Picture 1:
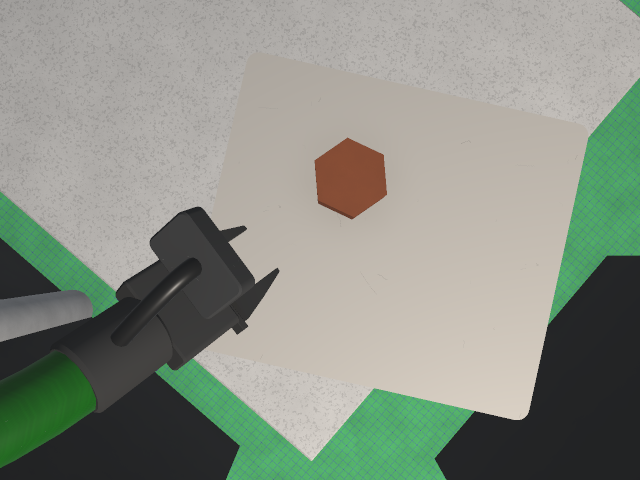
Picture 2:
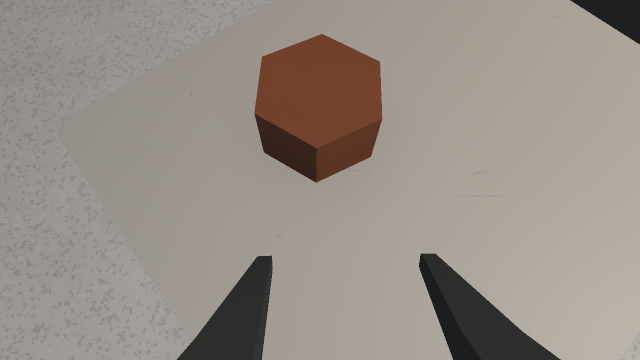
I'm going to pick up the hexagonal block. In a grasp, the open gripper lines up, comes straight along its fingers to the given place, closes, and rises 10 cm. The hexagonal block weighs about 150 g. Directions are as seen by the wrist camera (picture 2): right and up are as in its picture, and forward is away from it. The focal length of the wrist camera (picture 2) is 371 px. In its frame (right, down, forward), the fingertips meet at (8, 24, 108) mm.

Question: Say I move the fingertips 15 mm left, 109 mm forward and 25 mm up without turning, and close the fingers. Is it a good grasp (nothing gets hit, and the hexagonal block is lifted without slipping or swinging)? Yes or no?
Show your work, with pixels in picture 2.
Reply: Open fingertips: (270, 178) and (343, 177)
Their height above the table: 7 mm
Way in: clear.
The fingers overlap it by 1 mm from their tips.
They only catch its edge, so the first finger pushes it aside.
Answer: No

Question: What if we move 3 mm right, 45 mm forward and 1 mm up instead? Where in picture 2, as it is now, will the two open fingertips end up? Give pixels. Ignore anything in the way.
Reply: (293, 236) and (397, 234)

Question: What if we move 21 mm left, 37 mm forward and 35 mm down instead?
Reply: (230, 330) and (340, 328)

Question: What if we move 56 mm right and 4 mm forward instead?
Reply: (458, 258) and (599, 256)

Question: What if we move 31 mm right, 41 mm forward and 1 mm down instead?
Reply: (361, 242) and (467, 240)

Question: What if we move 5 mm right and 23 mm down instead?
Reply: (289, 339) and (437, 336)

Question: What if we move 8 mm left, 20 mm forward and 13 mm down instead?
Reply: (257, 286) and (381, 284)

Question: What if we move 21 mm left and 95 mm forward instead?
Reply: (255, 223) and (334, 222)

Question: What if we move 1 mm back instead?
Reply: (271, 262) and (420, 260)
